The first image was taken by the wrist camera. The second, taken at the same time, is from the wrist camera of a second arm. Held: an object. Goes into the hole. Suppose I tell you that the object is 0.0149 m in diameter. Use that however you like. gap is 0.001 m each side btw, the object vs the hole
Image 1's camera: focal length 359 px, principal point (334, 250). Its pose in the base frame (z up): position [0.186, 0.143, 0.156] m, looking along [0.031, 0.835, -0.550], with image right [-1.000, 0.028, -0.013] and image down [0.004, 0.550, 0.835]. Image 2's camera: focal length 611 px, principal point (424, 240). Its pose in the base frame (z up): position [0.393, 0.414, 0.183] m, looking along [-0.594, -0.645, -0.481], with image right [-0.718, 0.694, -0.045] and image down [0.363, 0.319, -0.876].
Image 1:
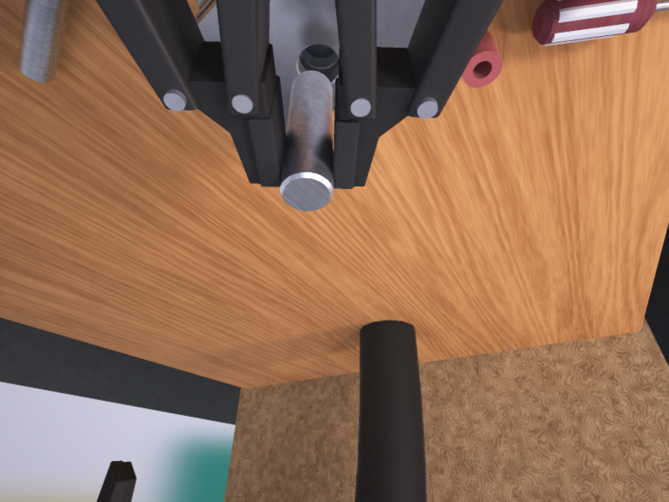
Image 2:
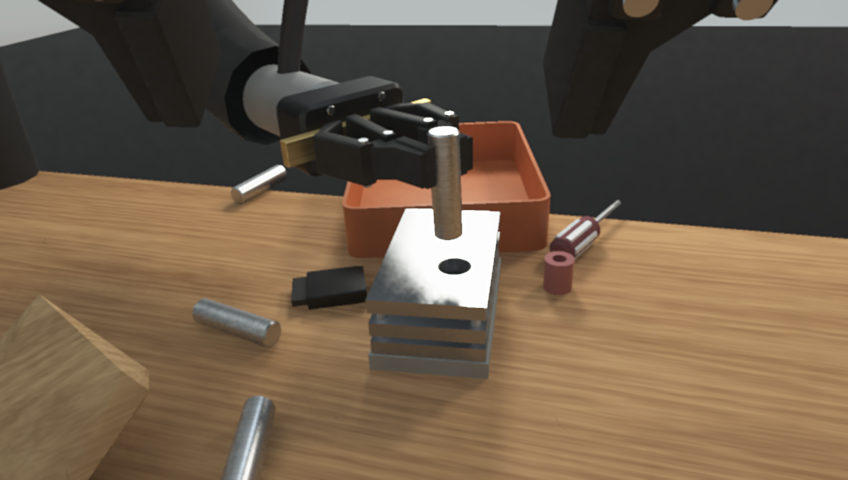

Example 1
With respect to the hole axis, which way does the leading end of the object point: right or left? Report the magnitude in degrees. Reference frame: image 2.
right, 1 deg
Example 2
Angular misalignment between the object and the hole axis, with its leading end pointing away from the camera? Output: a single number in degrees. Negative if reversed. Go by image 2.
-3
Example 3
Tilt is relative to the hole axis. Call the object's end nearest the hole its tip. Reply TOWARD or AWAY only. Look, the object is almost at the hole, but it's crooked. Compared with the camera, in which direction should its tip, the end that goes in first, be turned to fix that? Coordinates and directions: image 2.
AWAY
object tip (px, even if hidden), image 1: (312, 89)
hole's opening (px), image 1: (319, 66)
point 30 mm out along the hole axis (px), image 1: (315, 113)
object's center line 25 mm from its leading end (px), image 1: (309, 130)
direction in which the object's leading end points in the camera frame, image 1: [-0.01, -0.81, 0.59]
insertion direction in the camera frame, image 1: [0.01, -0.84, 0.55]
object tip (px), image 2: (448, 235)
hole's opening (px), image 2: (454, 266)
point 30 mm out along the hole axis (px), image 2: (453, 215)
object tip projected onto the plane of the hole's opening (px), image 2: (449, 266)
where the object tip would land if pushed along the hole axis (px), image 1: (314, 61)
